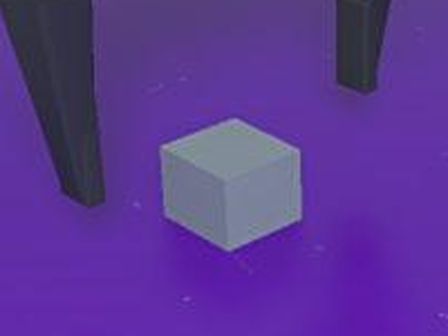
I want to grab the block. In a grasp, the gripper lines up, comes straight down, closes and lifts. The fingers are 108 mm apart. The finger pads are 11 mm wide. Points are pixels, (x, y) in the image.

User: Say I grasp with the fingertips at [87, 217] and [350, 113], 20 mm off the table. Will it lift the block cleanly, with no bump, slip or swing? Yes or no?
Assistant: Yes
